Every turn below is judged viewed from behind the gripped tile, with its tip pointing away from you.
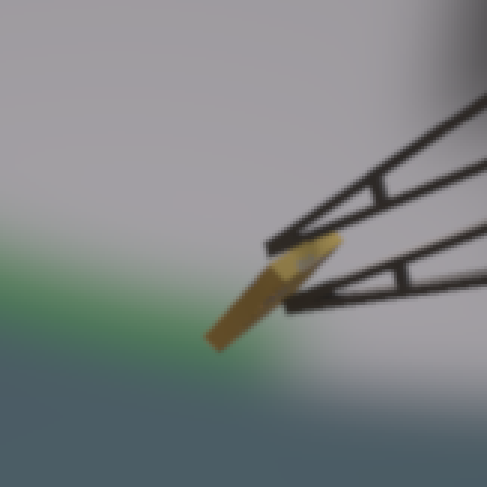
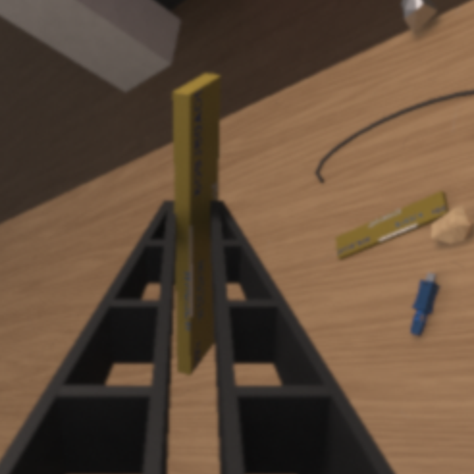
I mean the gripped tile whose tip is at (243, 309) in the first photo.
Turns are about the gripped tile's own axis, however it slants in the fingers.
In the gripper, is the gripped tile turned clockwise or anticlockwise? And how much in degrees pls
clockwise, 26°
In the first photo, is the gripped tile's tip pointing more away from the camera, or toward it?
toward
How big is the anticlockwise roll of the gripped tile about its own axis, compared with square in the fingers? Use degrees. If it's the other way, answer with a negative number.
-26
